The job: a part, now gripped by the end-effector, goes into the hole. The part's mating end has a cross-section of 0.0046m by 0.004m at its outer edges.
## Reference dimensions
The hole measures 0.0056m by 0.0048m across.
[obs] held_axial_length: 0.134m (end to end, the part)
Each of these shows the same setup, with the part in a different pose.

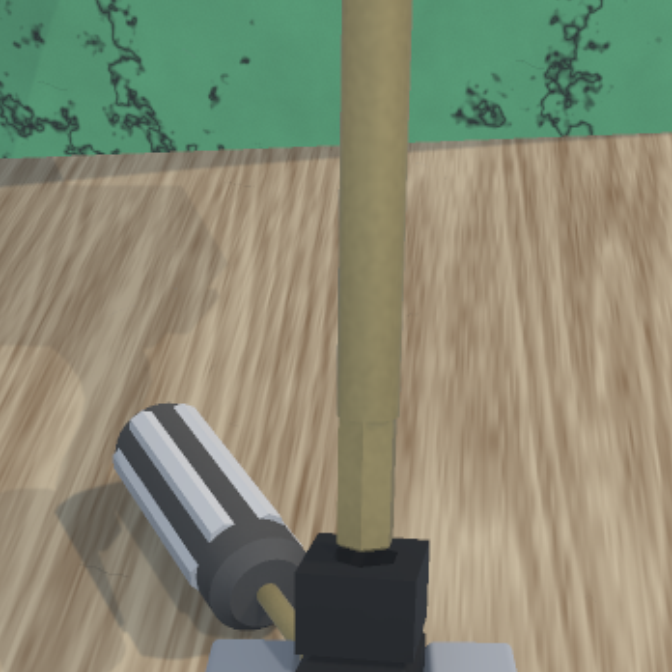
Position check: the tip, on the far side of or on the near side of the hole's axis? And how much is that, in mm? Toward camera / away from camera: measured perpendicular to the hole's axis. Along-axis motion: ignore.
0 mm

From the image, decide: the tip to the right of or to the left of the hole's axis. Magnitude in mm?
0 mm

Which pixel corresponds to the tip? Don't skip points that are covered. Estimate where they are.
(365, 543)

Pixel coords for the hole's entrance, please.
(364, 555)

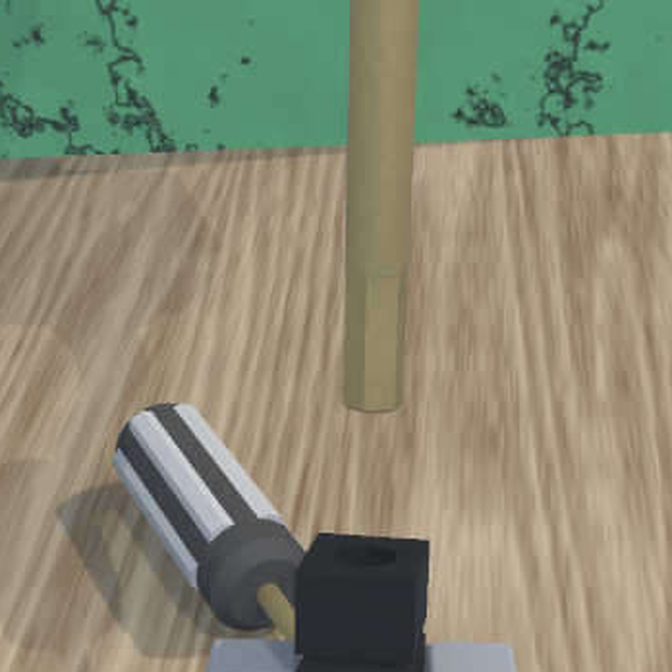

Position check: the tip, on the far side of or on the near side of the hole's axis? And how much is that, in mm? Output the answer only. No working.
2 mm to the far side

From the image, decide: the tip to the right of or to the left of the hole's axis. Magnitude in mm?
0 mm

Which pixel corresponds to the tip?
(373, 407)

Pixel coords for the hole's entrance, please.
(364, 555)

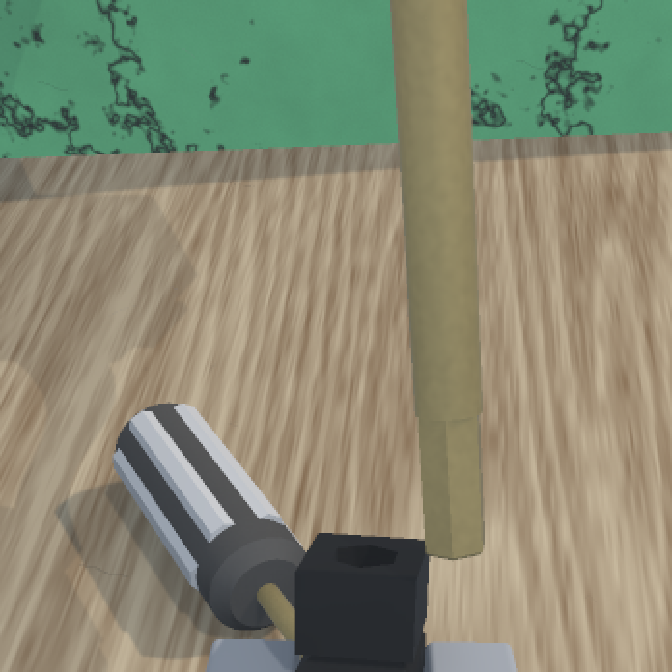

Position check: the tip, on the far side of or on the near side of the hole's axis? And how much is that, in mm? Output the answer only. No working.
7 mm to the near side

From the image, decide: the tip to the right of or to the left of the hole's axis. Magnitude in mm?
7 mm right

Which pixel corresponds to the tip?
(455, 550)

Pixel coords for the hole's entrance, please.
(364, 555)

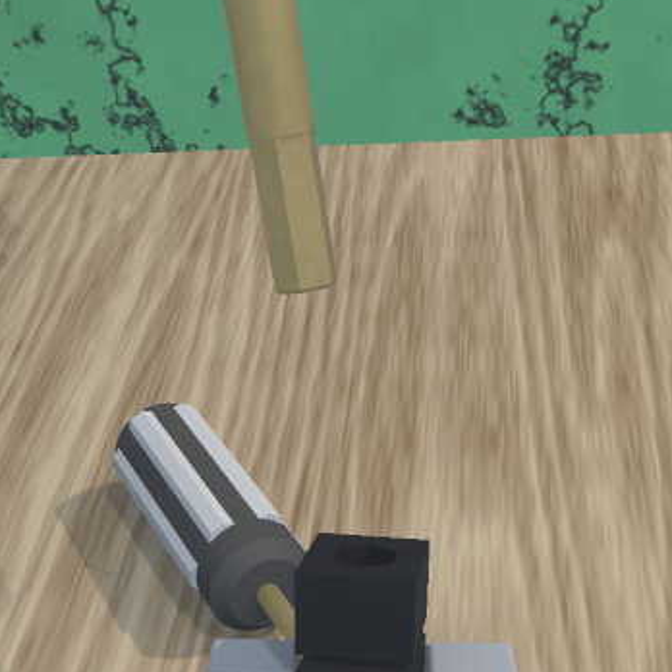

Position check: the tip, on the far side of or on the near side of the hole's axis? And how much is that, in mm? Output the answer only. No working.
2 mm to the near side

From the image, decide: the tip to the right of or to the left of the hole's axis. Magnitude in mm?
4 mm left

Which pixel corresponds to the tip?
(307, 289)

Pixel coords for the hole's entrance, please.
(364, 555)
